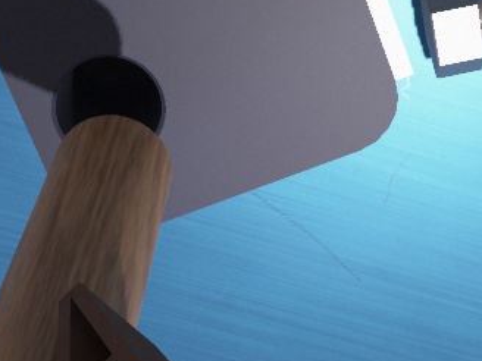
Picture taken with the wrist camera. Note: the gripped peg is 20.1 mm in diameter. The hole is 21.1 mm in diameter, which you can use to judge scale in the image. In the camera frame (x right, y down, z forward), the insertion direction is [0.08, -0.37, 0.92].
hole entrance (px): (108, 109)
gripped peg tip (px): (112, 170)
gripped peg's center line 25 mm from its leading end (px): (92, 233)
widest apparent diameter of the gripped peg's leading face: 118 px
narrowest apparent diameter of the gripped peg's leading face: 107 px
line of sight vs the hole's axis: 17.2 deg
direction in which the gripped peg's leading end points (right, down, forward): [0.14, -0.44, 0.89]
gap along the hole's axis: 45 mm
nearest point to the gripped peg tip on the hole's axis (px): (91, 185)
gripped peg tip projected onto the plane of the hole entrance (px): (126, 96)
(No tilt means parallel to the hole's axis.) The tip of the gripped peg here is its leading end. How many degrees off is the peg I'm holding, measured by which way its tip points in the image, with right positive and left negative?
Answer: 3.0°
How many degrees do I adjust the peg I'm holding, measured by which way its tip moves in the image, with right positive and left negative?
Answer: -3.0°
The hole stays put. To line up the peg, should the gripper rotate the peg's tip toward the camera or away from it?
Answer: Rotate the tip 4.9° away from the camera.
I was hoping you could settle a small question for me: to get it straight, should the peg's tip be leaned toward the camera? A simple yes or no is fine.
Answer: No
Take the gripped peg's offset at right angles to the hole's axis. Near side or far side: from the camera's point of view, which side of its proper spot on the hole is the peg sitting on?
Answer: Near side
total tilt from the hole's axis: 5.7 deg
